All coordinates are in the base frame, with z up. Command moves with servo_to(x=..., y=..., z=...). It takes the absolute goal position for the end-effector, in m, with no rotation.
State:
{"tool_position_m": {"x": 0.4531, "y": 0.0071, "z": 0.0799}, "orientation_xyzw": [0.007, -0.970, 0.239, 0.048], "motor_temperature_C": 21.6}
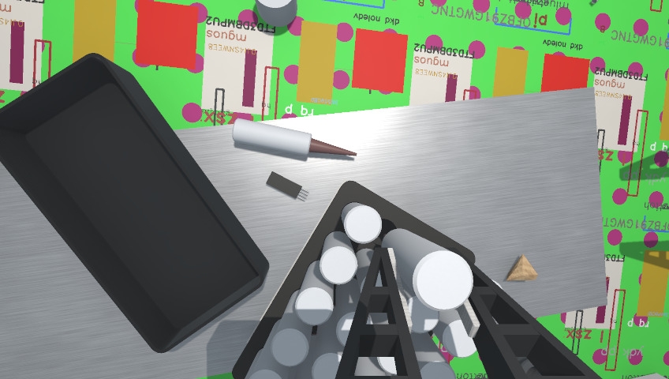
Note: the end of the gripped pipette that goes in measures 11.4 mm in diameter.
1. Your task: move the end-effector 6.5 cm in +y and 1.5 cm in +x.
servo_to(x=0.4681, y=0.0721, z=0.0799)
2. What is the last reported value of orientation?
[0.007, -0.970, 0.239, 0.048]
